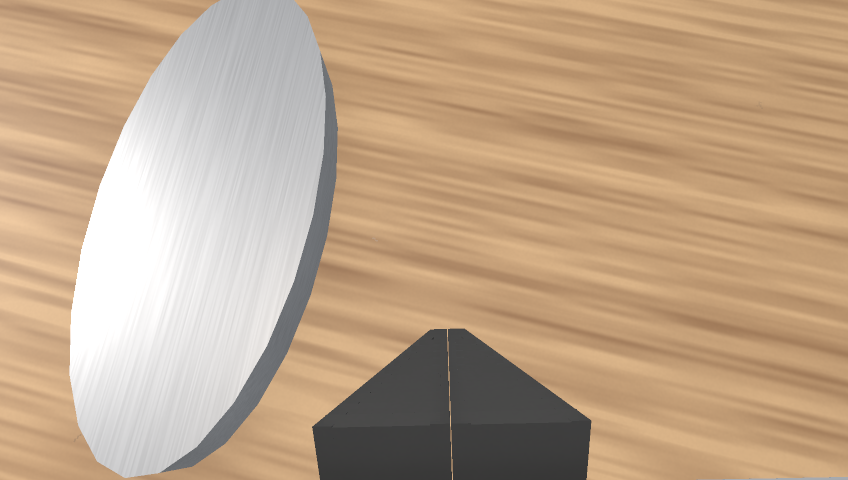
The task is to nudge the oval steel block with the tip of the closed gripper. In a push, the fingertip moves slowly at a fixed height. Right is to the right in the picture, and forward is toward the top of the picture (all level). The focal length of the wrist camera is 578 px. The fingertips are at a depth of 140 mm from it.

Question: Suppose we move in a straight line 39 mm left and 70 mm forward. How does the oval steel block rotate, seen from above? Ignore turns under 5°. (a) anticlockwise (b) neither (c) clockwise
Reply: a

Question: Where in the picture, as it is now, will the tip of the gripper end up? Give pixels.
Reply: (304, 101)

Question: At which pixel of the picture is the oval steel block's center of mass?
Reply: (217, 211)
